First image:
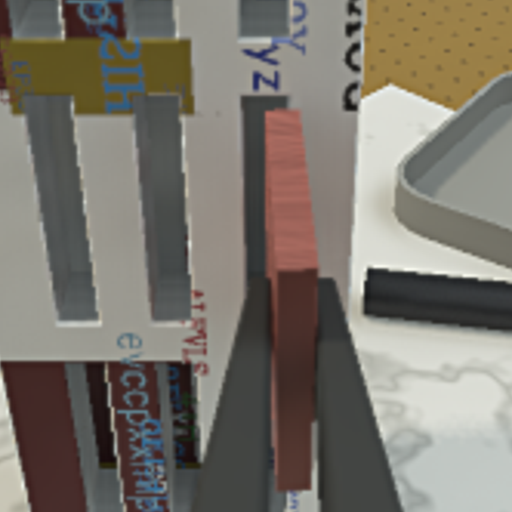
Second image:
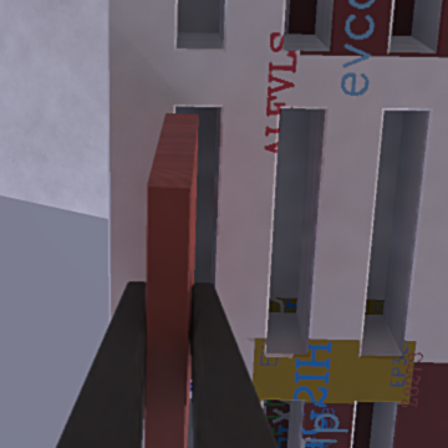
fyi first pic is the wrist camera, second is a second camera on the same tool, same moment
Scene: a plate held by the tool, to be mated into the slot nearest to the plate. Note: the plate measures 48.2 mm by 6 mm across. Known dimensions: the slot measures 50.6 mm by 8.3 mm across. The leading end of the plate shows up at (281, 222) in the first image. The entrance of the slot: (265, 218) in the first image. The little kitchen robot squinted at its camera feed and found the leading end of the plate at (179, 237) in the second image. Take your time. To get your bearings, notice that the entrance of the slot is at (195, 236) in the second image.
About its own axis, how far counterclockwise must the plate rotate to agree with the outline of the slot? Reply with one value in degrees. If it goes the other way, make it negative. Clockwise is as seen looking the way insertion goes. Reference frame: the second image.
0
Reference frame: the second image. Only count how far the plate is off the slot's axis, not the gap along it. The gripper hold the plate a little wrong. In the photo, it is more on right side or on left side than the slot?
Left side
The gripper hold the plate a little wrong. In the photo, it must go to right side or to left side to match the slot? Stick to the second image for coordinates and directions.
Right side
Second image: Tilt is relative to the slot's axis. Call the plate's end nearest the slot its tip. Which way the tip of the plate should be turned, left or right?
It should be turned to the left.
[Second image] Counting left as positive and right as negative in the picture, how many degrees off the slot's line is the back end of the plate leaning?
2°
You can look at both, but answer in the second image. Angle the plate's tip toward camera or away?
toward
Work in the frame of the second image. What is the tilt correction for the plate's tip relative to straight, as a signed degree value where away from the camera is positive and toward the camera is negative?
-2°
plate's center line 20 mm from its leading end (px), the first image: (287, 292)
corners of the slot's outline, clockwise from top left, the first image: (240, 97), (289, 97), (287, 323), (246, 323)
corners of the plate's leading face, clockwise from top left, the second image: (165, 112), (198, 113), (192, 353), (161, 352)
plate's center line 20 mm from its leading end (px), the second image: (174, 281)
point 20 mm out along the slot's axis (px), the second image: (197, 283)
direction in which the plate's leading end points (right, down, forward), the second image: [0.06, -0.26, 0.96]
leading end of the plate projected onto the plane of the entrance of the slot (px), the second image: (179, 235)
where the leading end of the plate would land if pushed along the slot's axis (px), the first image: (281, 219)
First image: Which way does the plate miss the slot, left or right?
right
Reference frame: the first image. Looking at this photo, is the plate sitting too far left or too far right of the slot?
It's sitting too far right.
